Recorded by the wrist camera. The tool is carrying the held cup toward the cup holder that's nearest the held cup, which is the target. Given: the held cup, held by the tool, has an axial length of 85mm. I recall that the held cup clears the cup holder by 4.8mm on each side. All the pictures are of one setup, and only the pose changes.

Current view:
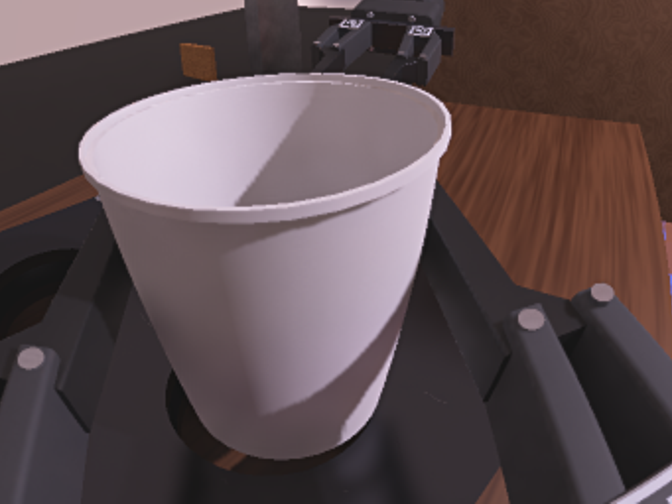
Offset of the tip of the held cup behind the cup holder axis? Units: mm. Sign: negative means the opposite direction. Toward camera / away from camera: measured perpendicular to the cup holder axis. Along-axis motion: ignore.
-2.5

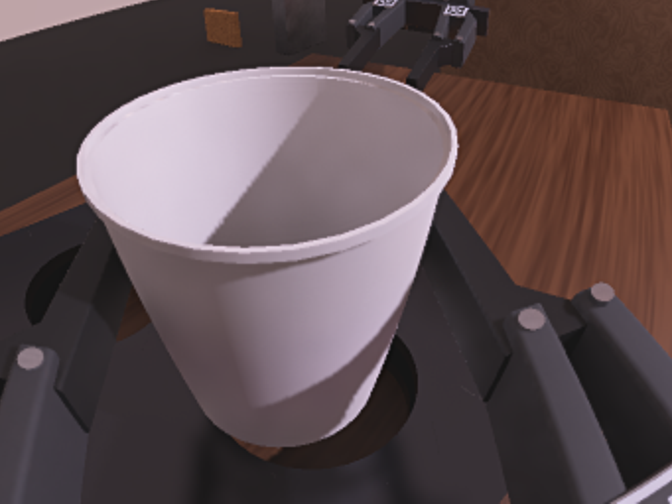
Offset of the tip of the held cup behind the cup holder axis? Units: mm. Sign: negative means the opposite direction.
+0.1

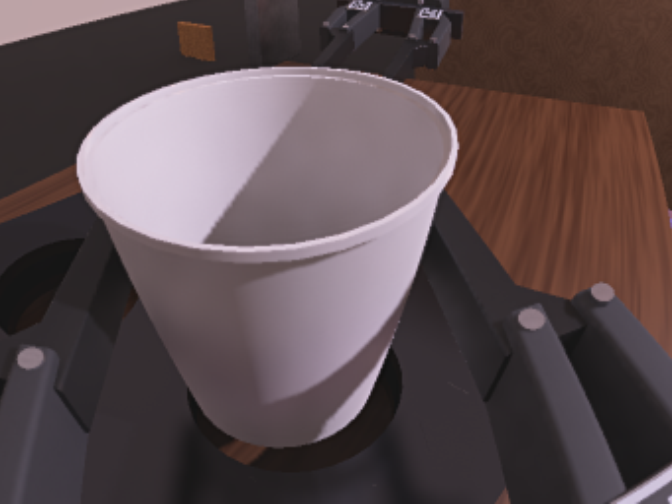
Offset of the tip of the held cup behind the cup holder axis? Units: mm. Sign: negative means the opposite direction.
+3.2

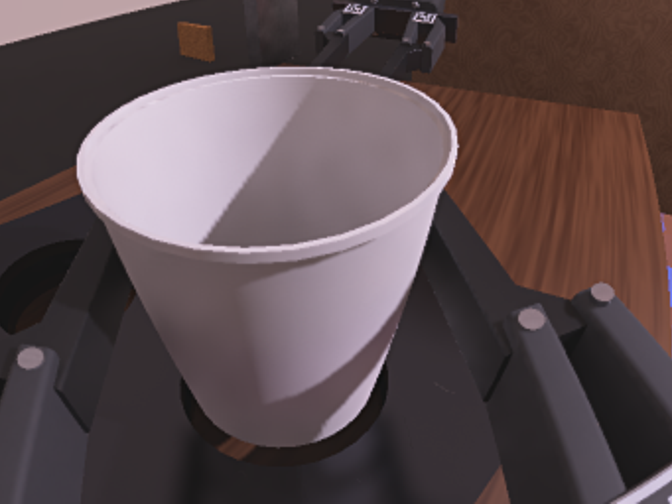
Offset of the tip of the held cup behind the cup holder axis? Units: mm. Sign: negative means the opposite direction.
0.0

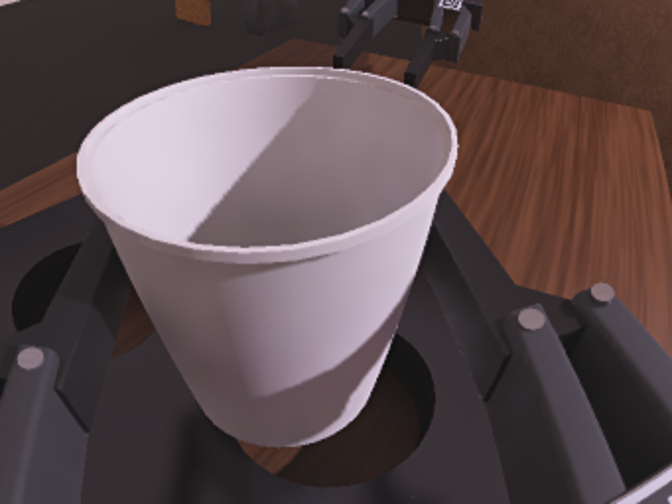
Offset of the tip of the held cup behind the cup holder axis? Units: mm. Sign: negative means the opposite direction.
+4.6

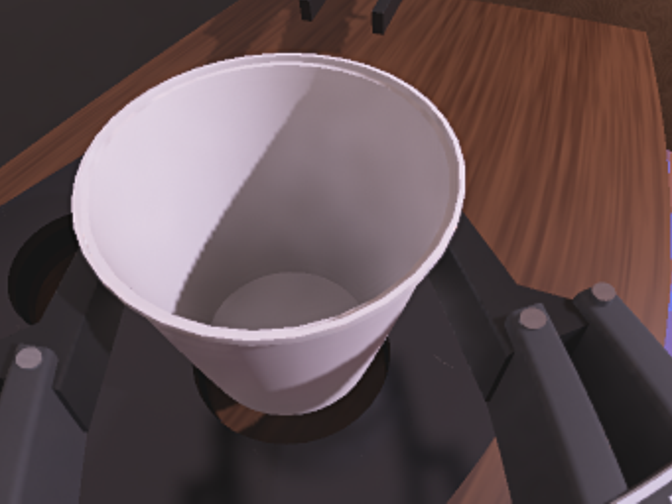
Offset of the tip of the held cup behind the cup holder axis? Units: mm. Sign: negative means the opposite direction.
+4.3
